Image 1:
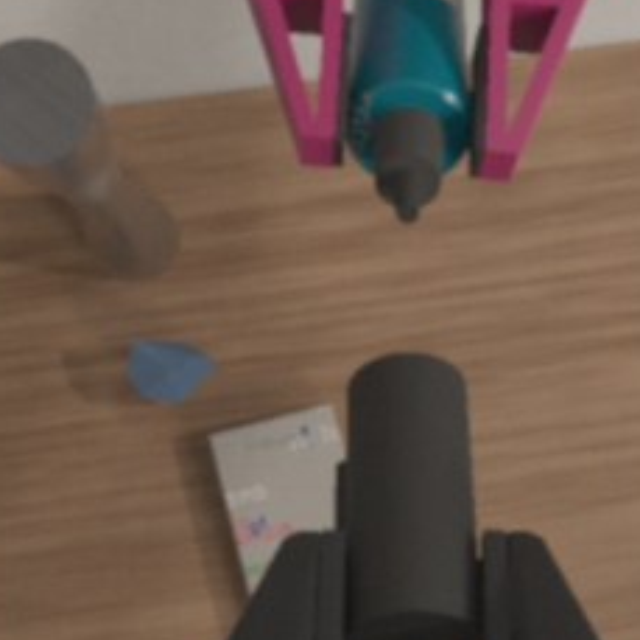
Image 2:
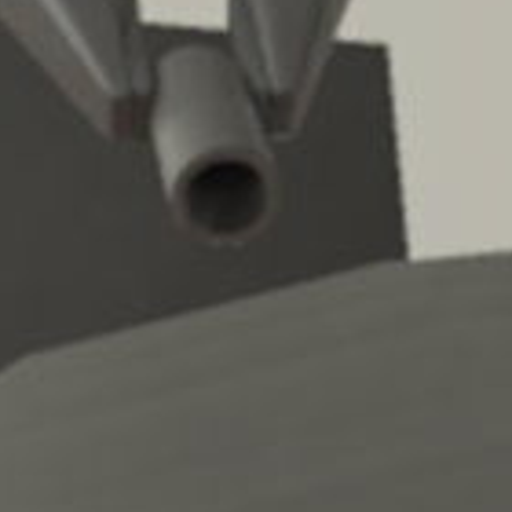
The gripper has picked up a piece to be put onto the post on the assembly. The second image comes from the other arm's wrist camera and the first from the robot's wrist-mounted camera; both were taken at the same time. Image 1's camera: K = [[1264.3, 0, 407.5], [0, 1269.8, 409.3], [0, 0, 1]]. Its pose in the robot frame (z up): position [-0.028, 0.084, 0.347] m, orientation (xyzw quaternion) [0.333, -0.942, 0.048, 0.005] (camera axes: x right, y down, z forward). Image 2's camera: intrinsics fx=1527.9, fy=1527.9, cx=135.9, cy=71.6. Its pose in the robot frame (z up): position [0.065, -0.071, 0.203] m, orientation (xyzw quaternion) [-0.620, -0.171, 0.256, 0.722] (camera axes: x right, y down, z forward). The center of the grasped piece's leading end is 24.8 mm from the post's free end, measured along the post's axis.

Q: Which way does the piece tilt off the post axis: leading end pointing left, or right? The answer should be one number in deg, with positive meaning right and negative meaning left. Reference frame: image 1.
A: -2

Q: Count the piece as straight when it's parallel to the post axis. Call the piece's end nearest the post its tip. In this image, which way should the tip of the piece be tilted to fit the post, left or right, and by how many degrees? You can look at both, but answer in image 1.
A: Right, 2 degrees

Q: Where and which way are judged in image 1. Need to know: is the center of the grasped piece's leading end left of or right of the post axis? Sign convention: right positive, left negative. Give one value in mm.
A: 0.0

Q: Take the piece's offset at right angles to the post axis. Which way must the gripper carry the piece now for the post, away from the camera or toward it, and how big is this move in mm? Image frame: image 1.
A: Toward the camera, 2.6 mm.

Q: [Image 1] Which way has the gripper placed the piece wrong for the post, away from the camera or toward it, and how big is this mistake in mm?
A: Away from the camera, 2.6 mm.

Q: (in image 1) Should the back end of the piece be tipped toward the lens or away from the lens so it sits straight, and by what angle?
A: Toward the lens, 5°

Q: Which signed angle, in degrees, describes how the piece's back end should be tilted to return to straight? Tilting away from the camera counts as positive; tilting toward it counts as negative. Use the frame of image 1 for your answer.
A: -5°

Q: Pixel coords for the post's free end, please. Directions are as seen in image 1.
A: (407, 214)

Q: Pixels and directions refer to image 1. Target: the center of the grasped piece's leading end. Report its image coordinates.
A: (406, 388)

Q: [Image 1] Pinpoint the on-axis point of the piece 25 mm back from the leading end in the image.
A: (413, 604)

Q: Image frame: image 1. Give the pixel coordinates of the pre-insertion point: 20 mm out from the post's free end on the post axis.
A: (406, 337)

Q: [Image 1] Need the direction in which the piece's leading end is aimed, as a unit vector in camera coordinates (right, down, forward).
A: [-0.03, -0.79, 0.61]

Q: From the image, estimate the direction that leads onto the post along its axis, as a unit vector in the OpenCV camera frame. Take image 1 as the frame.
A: [0.00, -0.74, 0.67]

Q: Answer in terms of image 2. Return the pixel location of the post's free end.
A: (256, 313)

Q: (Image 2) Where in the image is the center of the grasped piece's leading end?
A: (226, 197)

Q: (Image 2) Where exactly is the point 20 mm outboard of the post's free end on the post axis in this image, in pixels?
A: (232, 200)

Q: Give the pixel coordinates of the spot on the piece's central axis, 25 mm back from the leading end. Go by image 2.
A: (197, 104)

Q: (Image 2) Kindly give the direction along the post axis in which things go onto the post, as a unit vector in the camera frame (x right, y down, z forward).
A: [0.06, 0.46, -0.89]

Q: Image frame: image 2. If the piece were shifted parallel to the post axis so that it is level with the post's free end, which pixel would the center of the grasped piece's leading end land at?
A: (254, 335)

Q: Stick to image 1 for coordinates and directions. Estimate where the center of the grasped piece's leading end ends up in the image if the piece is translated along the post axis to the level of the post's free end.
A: (407, 232)

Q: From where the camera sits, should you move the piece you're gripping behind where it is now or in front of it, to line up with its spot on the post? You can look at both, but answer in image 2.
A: In front

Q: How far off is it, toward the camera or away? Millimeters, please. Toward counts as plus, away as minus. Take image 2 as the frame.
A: -2.6 mm
